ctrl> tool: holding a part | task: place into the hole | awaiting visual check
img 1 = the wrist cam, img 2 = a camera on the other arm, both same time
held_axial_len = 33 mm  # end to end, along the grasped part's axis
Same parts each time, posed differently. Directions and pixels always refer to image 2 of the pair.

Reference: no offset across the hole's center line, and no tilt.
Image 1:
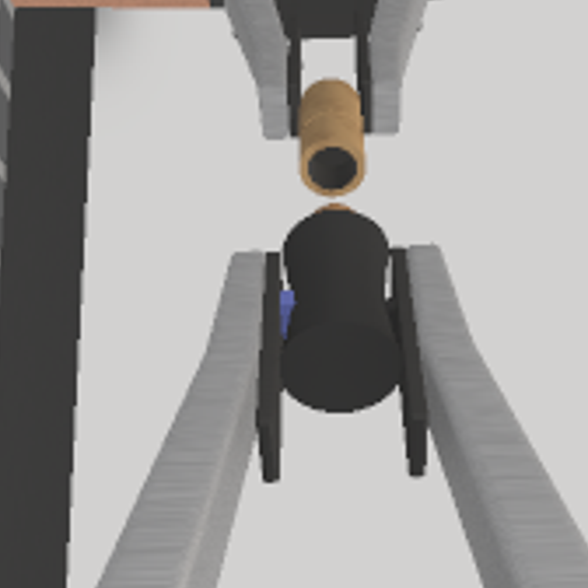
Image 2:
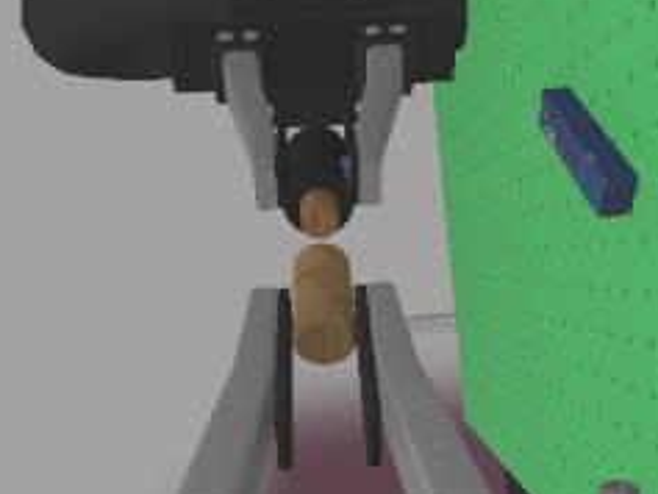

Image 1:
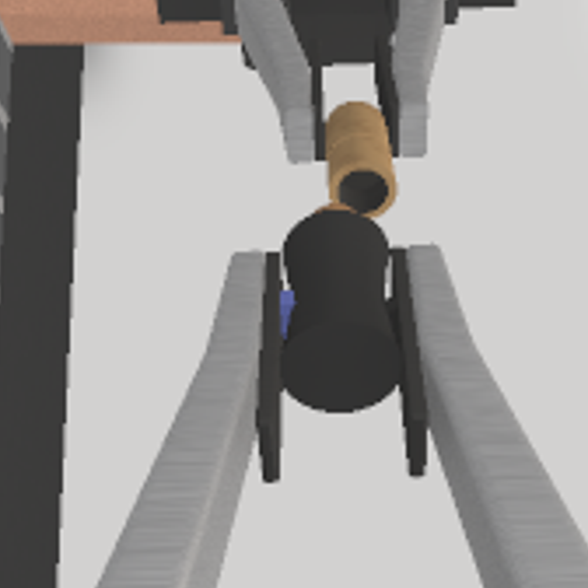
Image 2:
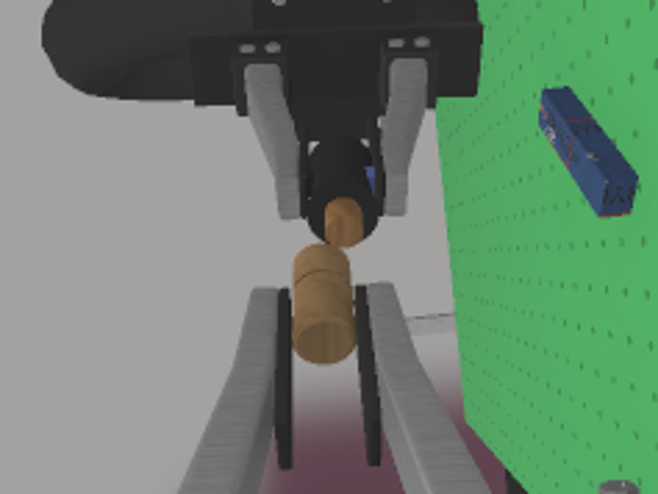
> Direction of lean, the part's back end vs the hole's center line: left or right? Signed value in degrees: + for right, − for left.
1

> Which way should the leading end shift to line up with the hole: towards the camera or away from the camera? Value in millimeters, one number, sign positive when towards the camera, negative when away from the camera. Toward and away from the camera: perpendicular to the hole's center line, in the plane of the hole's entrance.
-1
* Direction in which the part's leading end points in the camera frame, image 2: [0.00, 0.61, -0.79]
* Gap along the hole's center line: 11 mm
